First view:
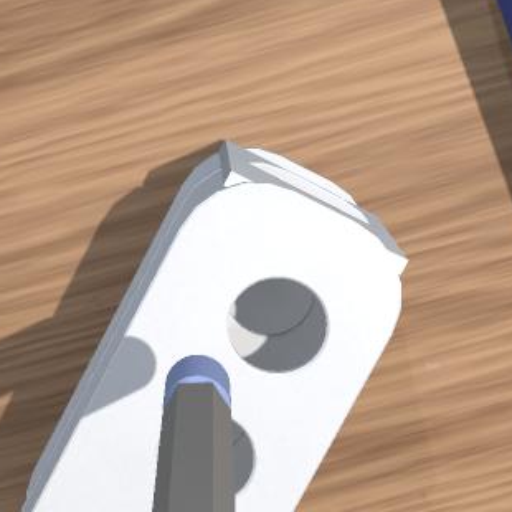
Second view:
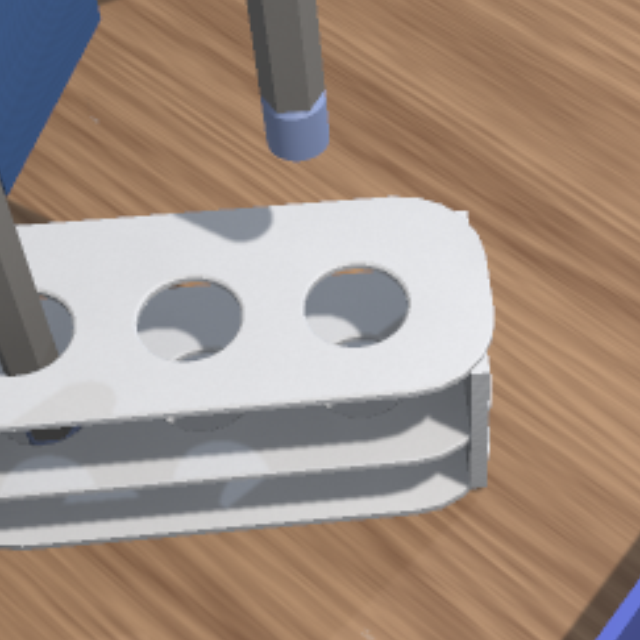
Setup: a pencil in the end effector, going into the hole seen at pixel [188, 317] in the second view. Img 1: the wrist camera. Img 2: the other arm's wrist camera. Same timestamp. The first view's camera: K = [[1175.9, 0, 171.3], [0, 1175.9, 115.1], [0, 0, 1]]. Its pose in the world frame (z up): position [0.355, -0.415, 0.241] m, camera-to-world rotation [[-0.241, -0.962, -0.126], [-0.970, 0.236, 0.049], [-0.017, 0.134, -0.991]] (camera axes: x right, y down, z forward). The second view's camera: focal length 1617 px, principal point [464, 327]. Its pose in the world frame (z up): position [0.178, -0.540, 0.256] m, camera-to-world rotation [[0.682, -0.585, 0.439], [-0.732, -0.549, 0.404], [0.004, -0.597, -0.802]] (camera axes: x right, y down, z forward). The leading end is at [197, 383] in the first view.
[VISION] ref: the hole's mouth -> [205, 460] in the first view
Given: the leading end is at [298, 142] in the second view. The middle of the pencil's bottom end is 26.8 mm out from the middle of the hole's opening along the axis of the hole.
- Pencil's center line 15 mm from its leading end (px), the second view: [290, 73]
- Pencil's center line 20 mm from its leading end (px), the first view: [196, 435]

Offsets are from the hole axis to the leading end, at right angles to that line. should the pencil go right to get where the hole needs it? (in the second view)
no

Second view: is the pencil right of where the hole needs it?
yes
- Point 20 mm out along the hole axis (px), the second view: [171, 240]
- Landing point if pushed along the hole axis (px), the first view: [197, 329]

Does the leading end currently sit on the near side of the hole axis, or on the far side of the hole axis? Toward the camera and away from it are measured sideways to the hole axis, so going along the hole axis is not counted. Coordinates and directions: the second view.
Far side

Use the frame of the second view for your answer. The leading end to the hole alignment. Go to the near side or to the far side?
Near side
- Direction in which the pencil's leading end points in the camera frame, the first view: [0.03, -0.13, 0.99]
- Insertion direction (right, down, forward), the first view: [0.02, -0.13, 0.99]
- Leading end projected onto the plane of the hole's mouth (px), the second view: [310, 249]
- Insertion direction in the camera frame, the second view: [0.00, 0.60, 0.80]
